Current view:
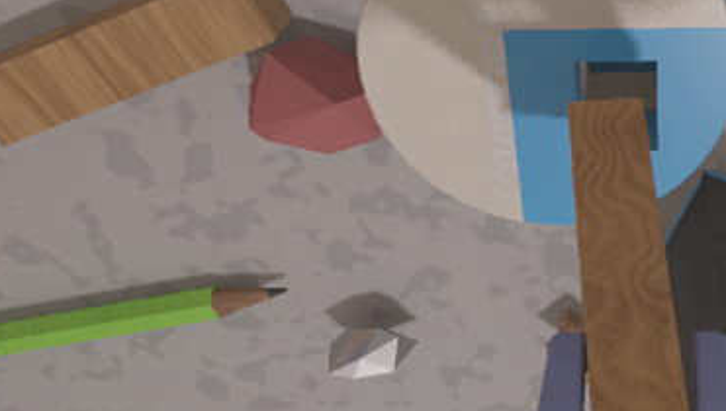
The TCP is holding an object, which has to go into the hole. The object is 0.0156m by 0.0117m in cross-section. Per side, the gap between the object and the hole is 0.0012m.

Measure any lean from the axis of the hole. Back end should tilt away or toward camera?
toward
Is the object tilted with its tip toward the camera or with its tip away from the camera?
It's tilted 17° with its tip toward the camera.
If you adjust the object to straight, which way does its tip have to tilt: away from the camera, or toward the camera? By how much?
Away from the camera, 17 degrees
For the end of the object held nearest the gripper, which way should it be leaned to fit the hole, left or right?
left
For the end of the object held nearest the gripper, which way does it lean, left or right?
right
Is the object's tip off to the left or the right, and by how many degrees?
The left, 8°
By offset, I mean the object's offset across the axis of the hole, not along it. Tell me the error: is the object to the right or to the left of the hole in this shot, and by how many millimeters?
To the left, 1.8 millimeters
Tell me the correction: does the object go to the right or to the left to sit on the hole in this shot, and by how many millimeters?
To the right, 1.8 millimeters
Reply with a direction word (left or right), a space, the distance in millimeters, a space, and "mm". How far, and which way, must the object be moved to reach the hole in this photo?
right 1.8 mm
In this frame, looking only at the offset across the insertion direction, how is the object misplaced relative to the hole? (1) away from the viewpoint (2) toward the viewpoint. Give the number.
2
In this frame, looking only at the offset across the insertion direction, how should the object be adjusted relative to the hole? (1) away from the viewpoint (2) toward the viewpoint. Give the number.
1
